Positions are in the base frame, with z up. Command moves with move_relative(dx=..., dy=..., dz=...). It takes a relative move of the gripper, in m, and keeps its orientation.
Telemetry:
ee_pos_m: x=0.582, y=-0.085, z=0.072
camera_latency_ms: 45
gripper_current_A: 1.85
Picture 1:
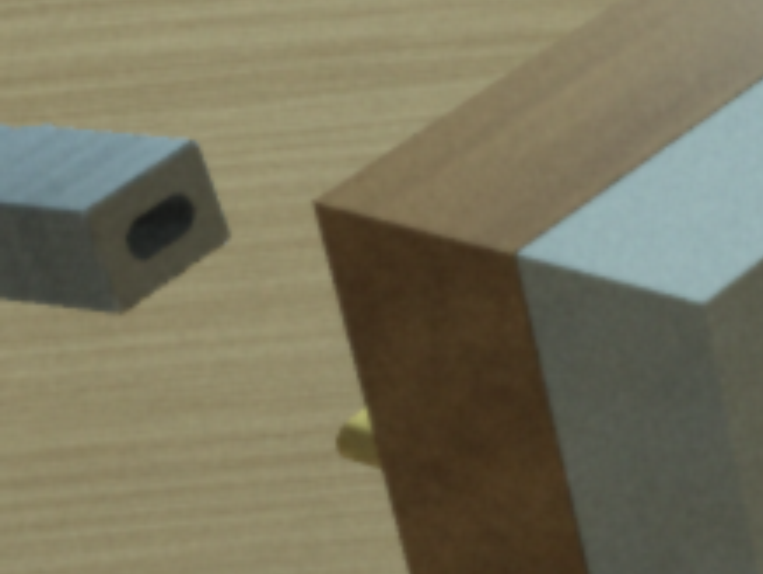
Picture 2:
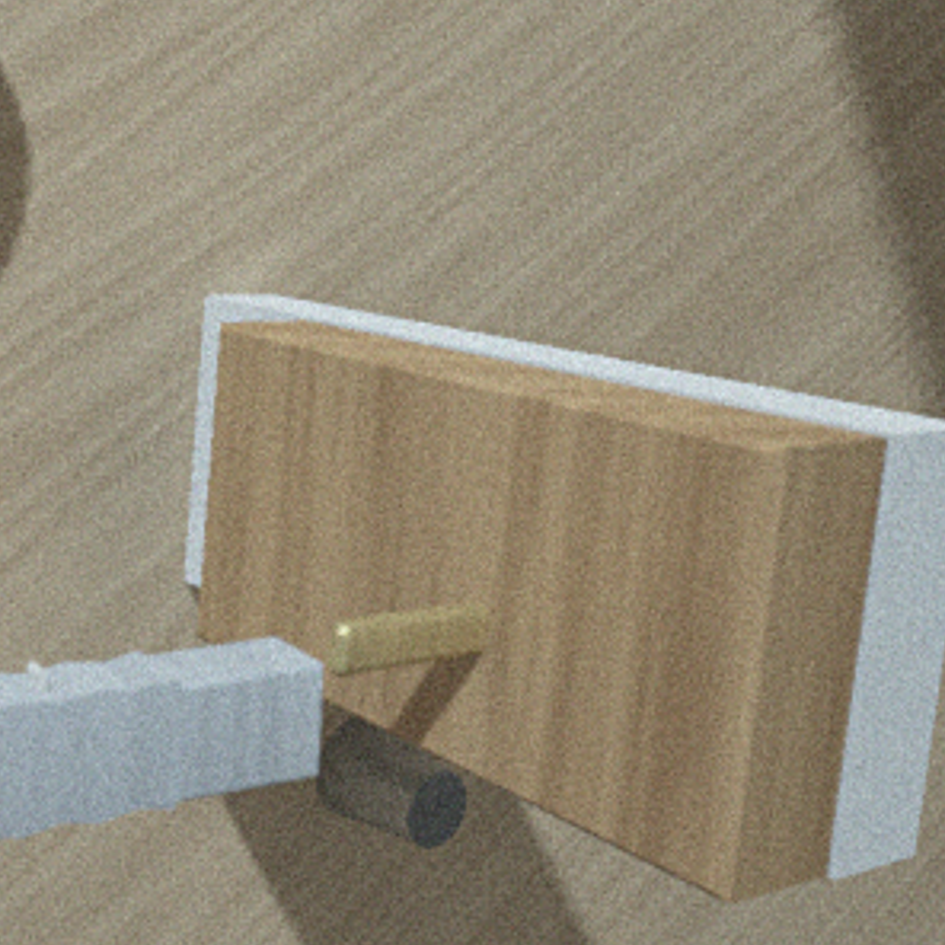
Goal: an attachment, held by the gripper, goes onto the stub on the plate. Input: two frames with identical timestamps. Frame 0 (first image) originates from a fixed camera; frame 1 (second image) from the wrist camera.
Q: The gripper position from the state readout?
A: x=0.582, y=-0.085, z=0.072
